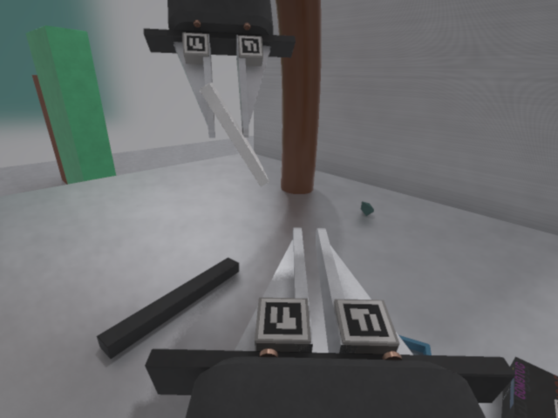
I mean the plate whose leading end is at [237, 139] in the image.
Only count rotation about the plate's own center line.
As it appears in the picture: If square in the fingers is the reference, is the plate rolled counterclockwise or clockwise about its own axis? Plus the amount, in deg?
30° counterclockwise
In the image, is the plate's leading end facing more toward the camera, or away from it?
toward
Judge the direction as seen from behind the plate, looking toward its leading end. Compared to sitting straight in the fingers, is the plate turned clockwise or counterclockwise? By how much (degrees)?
30° clockwise
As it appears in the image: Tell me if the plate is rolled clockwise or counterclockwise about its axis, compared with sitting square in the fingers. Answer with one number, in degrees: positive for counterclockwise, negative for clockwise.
30
